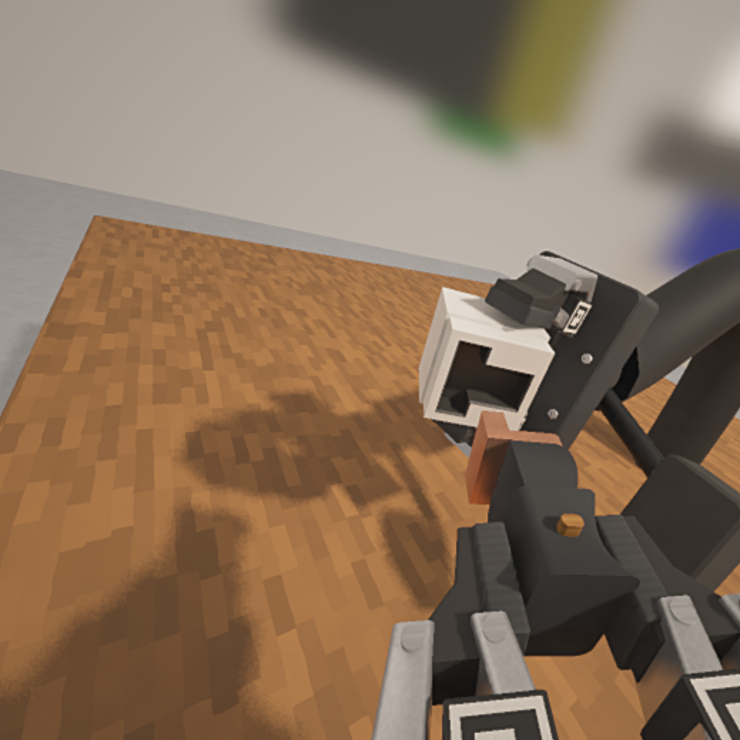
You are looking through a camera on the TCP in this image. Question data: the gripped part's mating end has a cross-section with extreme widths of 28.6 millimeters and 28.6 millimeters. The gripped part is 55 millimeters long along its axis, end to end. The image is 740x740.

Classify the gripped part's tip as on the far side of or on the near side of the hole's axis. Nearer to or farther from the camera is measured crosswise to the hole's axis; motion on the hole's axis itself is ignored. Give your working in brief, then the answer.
Leading end at (512, 445), hole at (487, 386)
Gap along the axis ≈ 28.0 mm
Pushed straight in, it lands at (496, 398)
Its miss has a component of 14.3 px to the far side
Scale that way ≈ 1.98 px/mm
Offset = 14.3 / 1.98 = 7.2 mm
So: Far side

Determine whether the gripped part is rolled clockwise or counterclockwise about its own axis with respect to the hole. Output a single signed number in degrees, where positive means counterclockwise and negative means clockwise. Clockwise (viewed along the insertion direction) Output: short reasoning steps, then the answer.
Across its leading end, its midline runs from (474, 442) to (548, 448)
Matched to the hole, that would run from (475, 438) to (547, 451)
So it's rolled about 7° counterclockwise
So: 7

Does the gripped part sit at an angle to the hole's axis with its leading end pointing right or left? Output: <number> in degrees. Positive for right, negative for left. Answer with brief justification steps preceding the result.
Leading end at (512, 445)
50 mm back along its center line: (559, 594)
If it were straight, that would be at (561, 593)
The difference has a component of 1.8 px left
At about 4.35 px/mm, that's 1.8 / 4.35 = 0.4 mm
Its rear end leans asin(0.4 / 50) = 0° that way
So: 0
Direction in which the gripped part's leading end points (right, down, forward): [-0.08, -0.50, 0.86]
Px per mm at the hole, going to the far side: 2.0
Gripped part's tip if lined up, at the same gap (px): (501, 432)
